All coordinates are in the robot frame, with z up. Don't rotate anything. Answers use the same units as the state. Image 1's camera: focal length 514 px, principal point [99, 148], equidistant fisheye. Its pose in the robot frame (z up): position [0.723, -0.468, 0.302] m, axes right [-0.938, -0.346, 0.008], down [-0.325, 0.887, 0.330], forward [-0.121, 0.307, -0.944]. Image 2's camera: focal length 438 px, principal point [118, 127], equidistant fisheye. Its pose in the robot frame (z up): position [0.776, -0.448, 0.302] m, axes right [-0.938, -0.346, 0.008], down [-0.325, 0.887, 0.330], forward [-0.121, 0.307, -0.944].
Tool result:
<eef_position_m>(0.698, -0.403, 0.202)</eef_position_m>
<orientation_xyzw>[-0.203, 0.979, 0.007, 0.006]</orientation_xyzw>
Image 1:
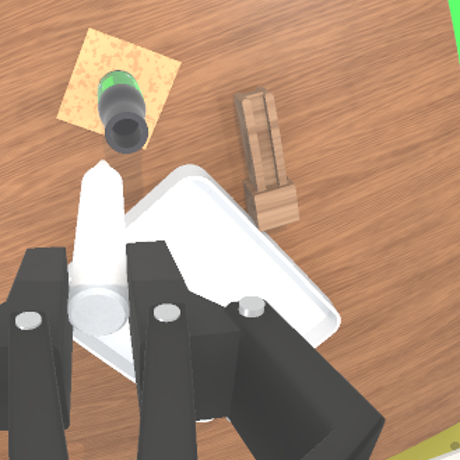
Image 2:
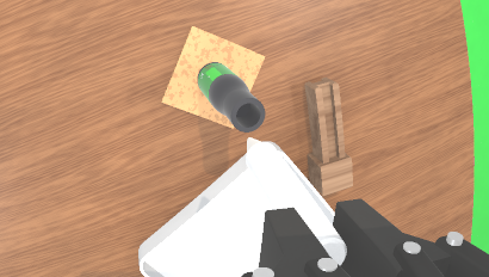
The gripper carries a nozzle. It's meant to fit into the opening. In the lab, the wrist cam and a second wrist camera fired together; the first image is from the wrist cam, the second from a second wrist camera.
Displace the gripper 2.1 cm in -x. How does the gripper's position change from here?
(-0.021, 0.000, 0.000)
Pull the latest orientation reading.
[-0.203, 0.979, 0.007, 0.006]
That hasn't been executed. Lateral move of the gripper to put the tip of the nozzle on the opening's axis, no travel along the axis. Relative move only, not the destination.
(-0.011, -0.003, 0.000)
